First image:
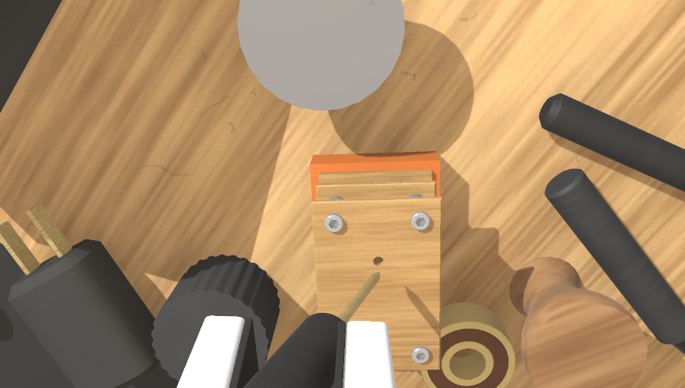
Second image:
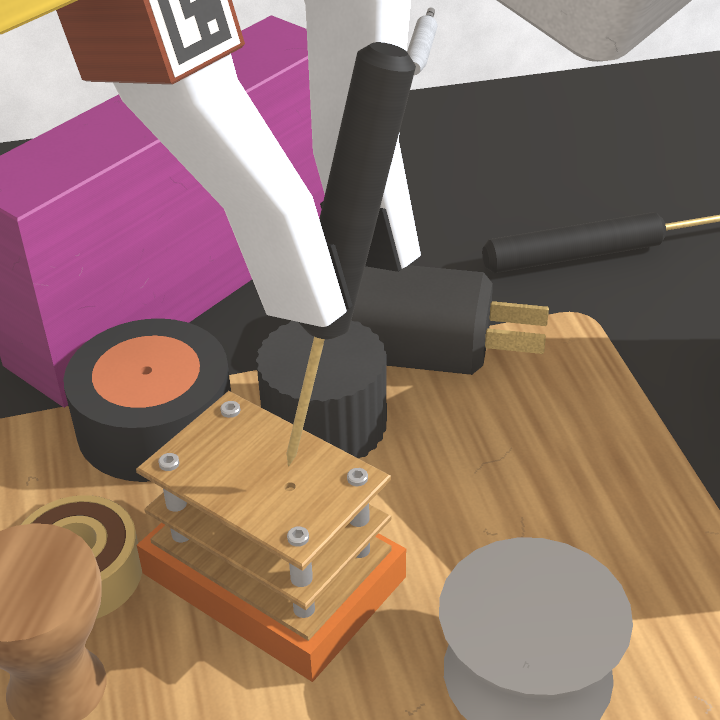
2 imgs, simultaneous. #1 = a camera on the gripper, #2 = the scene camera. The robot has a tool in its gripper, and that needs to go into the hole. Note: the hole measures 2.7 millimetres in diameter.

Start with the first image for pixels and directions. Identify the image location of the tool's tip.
[379, 272]
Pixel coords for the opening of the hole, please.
[378, 261]
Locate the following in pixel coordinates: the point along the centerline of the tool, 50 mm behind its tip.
[302, 370]
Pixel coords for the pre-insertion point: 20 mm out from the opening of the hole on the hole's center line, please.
[380, 297]
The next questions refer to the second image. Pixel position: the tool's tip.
[288, 465]
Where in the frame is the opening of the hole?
[289, 486]
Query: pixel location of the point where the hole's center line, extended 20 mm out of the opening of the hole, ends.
[284, 424]
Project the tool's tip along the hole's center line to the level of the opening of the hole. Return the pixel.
[290, 487]
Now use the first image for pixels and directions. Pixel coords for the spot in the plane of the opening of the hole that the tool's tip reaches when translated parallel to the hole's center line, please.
[378, 260]
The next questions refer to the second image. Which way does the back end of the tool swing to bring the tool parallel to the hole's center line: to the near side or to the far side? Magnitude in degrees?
Near side, 8°
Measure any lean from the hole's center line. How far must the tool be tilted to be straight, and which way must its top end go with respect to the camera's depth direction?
8 degrees, top end toward the camera
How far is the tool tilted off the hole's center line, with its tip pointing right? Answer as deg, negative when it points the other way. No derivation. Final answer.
-15
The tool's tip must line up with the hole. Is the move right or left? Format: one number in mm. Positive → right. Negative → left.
0
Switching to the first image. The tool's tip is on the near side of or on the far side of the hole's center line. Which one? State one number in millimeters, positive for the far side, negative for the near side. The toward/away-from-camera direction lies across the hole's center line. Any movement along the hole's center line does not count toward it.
0
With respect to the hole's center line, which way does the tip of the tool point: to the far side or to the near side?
Far side
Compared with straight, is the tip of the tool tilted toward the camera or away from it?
The tip is tilted 6° away from the camera.
